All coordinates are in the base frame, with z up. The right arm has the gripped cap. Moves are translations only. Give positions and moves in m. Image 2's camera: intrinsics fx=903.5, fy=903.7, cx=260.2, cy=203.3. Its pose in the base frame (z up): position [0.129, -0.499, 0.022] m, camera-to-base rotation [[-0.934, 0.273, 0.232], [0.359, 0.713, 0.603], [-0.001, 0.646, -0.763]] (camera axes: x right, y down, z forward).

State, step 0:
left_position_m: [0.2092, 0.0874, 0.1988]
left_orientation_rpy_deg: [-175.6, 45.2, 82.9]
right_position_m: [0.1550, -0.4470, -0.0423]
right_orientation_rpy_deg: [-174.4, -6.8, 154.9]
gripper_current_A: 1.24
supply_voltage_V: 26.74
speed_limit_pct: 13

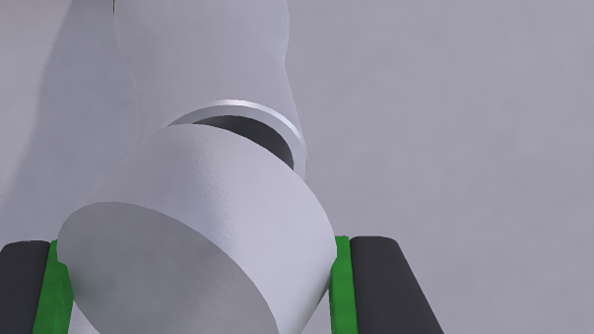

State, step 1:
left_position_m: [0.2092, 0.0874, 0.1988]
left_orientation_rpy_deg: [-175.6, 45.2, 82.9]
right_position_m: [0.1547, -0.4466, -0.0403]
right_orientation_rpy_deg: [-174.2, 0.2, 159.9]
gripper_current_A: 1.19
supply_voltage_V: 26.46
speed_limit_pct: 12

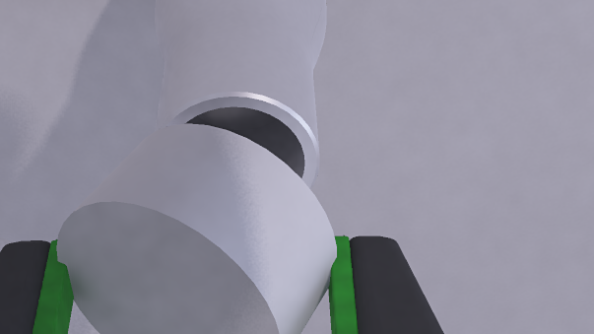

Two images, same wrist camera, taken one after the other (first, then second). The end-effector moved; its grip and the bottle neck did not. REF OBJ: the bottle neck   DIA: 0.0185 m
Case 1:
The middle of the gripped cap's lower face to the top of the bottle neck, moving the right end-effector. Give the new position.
[0.1558, -0.4431, -0.0540]
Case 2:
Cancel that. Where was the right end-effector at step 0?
[0.1550, -0.4470, -0.0423]
